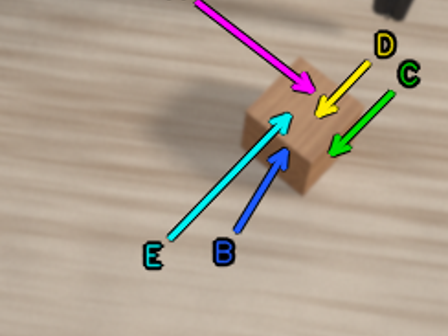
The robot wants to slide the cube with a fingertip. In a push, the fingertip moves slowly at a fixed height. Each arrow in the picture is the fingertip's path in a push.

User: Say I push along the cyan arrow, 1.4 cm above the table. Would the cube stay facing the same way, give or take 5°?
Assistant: No.
